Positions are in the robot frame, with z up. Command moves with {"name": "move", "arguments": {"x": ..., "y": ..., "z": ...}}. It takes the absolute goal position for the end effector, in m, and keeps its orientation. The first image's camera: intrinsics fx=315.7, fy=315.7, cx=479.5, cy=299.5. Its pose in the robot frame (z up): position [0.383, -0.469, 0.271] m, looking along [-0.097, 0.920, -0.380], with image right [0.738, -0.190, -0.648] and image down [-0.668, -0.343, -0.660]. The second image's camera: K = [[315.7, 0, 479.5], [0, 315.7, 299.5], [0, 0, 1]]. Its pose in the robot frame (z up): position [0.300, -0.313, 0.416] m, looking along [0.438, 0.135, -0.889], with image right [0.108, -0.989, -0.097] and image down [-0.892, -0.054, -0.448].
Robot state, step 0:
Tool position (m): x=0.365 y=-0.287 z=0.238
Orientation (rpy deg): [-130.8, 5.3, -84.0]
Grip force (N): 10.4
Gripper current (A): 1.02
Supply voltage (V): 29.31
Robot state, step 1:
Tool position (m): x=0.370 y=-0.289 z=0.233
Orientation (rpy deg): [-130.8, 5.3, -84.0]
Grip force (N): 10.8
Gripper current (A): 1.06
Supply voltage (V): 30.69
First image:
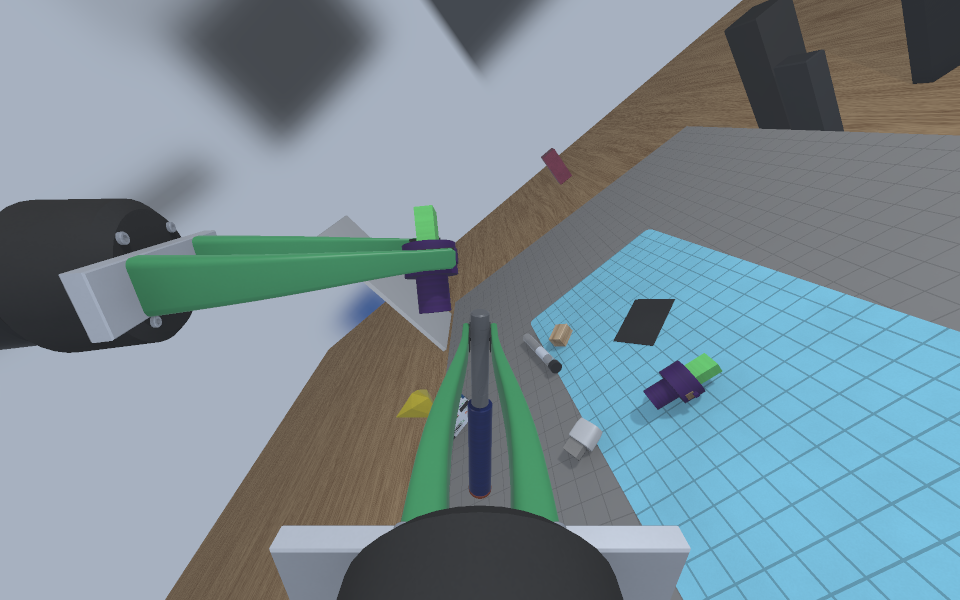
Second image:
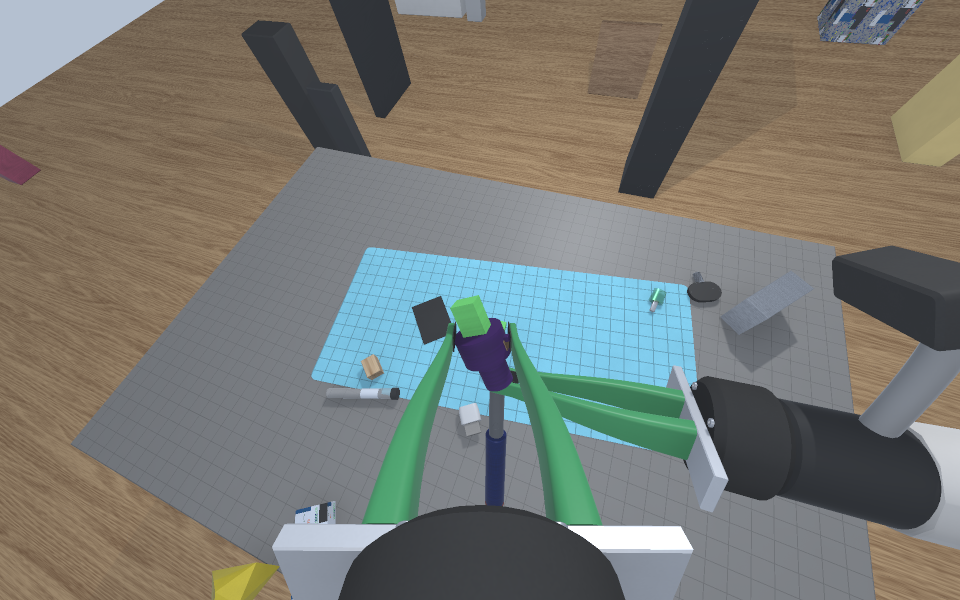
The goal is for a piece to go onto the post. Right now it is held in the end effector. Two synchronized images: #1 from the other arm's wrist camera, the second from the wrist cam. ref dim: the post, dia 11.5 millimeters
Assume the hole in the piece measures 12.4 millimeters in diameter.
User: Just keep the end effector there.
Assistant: {"name": "move", "arguments": {"x": 0.370, "y": -0.289, "z": 0.233}}

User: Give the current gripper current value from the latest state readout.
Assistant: 1.06 A

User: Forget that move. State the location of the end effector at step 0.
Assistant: x=0.365 y=-0.287 z=0.238
